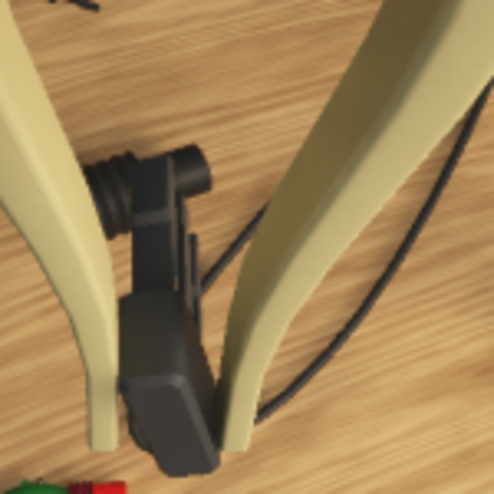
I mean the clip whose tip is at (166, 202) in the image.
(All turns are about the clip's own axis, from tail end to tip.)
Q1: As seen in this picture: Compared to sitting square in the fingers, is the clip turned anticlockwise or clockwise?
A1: Anticlockwise

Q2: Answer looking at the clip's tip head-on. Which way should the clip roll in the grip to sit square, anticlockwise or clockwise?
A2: Anticlockwise

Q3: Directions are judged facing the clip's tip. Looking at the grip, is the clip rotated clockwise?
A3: Yes
